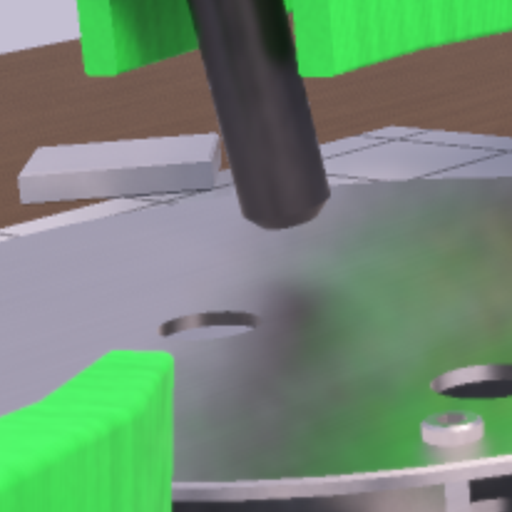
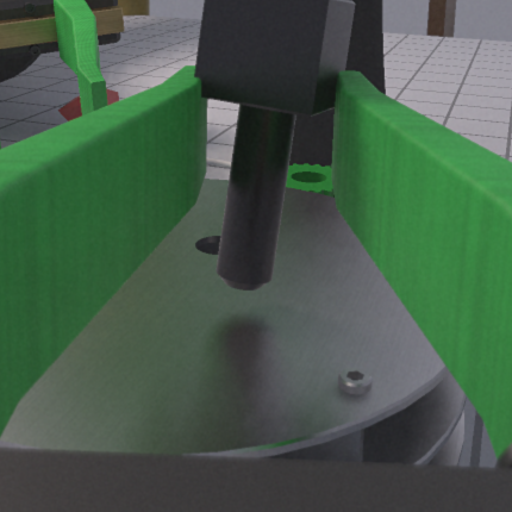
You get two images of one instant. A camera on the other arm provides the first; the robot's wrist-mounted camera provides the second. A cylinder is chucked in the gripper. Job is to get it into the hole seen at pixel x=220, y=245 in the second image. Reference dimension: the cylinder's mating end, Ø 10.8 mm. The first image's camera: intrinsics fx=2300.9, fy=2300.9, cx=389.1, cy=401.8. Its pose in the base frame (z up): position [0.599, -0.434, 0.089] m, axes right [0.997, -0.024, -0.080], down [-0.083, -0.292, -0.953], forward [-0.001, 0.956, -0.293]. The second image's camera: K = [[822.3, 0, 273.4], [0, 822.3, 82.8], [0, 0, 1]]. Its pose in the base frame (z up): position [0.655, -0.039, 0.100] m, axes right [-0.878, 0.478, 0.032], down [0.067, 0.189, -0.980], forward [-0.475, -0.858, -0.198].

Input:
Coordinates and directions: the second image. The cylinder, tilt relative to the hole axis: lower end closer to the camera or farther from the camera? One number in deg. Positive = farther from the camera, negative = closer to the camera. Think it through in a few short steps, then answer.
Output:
If it were straight, the cylinder would be seen about 65° from end-on
It's seen about 71° from end-on
Its tail end leans 71 - 65 = 6° farther from the camera, so its lower end points closer to the camera
Final answer: -6
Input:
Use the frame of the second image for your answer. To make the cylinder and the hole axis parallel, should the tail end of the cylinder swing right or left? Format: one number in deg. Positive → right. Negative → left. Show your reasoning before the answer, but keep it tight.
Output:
Lower end at [242, 283]
50 mm back along its center line: [280, 22]
If it were straight, that would be at [249, 21]
The difference has a component of 31.6 px right
At about 5.52 px/mm, that's 31.6 / 5.52 = 5.7 mm
Its tail end leans asin(5.7 / 50) = 7° that way, so its lower end points left
Final answer: -7
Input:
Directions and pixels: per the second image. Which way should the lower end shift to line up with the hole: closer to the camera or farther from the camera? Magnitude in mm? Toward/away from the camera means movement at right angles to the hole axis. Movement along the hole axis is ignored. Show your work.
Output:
The second image: lower end at [242, 283], hole at [220, 245]
The first image: lower end at [290, 220], hole at [209, 325]
Let g be the gap along the axis, d the offset away from the second image's camera, and s the offset to the right in the second image
s ≈ 4.9 mm
In the second image it looks -7.2 mm out along the axis: 0.92 g + 0.38 d - 0.01 s = -7.2
In the first image it looks 11.3 mm out along the axis: 0.97 g - 0.22 d + 0.13 s = 11.3
Solving: g = 4.3 mm, d = -29.3 mm
Final answer: Farther, 29.3 mm
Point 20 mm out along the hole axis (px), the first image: [189, 140]
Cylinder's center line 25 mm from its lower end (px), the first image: [238, 13]
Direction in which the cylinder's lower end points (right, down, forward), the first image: [0.22, 0.92, 0.32]
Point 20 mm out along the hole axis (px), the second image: [221, 159]
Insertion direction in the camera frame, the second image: [-0.03, 0.98, 0.20]
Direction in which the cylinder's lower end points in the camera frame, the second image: [-0.14, 0.99, 0.10]
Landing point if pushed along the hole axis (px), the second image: [242, 305]
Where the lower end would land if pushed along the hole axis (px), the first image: [293, 256]
